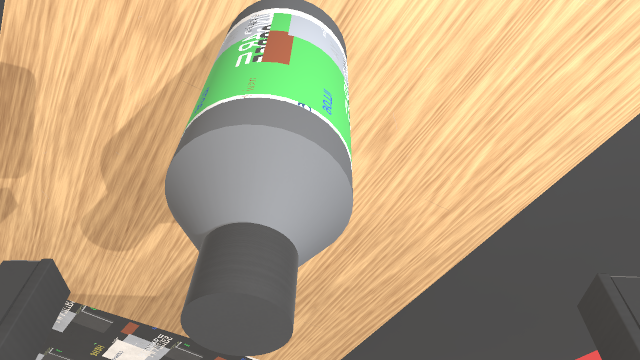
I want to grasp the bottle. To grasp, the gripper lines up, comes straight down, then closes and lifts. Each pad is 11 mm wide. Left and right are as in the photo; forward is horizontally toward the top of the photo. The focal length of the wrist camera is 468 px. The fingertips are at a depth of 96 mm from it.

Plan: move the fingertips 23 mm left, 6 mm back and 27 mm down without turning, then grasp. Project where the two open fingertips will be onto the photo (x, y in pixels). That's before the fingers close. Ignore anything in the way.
[29, 205] and [443, 215]

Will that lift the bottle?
No
